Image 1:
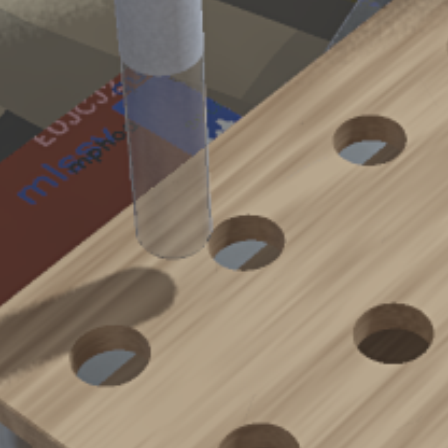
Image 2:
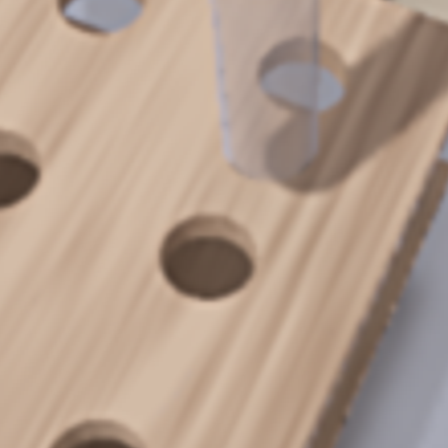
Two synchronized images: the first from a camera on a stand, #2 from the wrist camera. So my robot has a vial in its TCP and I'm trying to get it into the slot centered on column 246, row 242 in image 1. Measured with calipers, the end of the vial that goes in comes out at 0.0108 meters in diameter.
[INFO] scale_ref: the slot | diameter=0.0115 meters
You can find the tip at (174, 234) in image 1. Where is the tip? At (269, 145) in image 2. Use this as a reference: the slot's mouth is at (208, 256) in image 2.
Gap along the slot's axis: 9.3 mm
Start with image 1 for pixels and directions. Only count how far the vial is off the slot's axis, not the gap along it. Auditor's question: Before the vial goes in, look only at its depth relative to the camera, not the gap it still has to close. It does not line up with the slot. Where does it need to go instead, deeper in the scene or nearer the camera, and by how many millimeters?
Deeper in the scene, 5.8 mm
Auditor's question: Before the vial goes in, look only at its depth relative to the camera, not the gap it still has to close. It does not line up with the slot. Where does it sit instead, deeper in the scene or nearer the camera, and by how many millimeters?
Nearer the camera, 5.8 mm
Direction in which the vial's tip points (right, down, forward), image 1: [-0.02, 0.68, 0.73]
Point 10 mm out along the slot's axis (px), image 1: (241, 194)
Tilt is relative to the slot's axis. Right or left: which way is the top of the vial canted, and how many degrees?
Right, 2.6 degrees
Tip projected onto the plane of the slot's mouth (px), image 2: (267, 186)
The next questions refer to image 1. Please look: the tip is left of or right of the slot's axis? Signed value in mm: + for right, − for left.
-10.1
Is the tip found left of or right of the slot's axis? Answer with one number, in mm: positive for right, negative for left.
-10.1
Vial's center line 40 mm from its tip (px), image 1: (159, 18)
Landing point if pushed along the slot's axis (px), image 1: (180, 279)
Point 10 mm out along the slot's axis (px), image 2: (208, 214)
